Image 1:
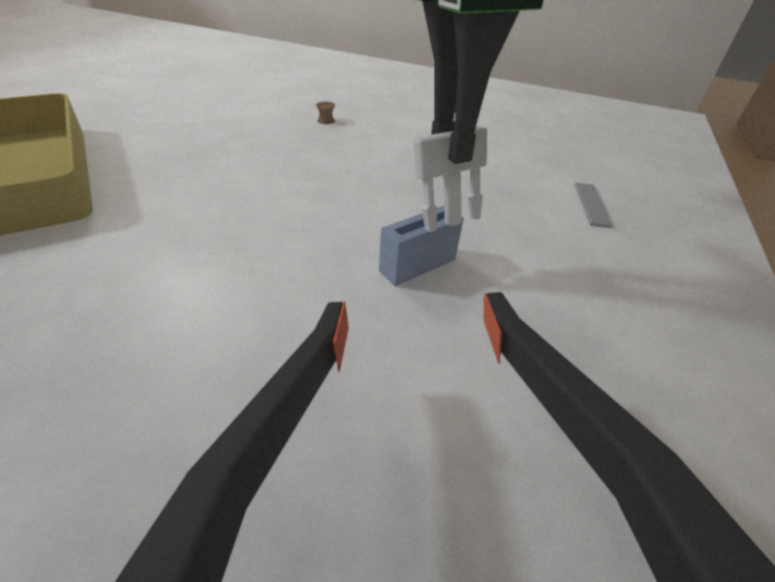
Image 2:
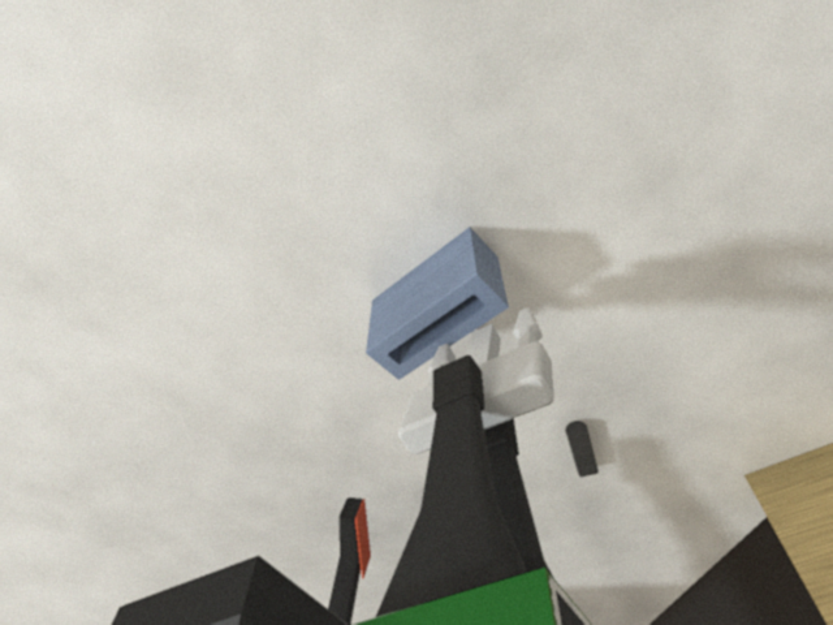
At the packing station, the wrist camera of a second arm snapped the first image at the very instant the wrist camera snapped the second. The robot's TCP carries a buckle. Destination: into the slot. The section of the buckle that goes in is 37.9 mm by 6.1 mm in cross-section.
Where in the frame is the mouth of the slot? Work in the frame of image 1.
(423, 222)
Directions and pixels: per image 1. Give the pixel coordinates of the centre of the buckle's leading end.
(453, 223)
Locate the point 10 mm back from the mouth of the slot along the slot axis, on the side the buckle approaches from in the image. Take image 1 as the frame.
(425, 207)
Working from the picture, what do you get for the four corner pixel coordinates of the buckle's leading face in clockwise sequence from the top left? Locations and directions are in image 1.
(425, 229), (474, 215), (481, 218), (430, 232)
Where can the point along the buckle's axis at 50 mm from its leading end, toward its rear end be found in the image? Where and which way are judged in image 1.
(450, 132)
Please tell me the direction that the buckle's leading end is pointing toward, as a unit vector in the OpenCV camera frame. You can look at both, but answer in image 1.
[0.10, 0.88, 0.47]
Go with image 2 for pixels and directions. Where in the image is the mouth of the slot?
(435, 331)
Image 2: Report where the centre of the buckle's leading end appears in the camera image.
(486, 335)
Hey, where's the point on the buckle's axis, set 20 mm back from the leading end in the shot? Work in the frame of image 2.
(481, 363)
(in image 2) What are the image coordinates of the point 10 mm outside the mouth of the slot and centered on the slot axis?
(435, 350)
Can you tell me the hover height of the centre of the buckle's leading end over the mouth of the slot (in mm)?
1.5 mm
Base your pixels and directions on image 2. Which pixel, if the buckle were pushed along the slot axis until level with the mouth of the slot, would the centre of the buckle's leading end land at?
(486, 332)
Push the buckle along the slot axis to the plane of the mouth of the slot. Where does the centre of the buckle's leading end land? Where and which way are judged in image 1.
(452, 226)
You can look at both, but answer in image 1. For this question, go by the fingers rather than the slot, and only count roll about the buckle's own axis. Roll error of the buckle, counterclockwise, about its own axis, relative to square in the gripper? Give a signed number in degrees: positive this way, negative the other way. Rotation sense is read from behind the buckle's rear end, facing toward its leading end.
0
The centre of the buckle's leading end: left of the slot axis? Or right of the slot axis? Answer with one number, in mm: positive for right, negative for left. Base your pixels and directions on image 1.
17.1
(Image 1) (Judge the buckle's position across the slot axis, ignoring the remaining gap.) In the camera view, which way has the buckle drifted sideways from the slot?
To the right
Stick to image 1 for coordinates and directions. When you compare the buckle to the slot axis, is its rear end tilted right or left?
Left
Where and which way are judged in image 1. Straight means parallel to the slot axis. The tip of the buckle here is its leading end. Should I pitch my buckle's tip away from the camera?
Yes.
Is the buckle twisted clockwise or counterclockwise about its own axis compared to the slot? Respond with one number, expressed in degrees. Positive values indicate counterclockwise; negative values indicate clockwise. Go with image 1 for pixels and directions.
-10
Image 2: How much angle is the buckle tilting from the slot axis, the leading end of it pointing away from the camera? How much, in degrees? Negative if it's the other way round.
14
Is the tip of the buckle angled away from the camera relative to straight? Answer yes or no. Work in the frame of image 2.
yes
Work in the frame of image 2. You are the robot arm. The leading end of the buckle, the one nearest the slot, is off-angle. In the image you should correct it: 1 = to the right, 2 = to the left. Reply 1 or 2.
2
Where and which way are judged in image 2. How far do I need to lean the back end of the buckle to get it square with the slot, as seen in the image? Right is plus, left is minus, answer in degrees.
9°
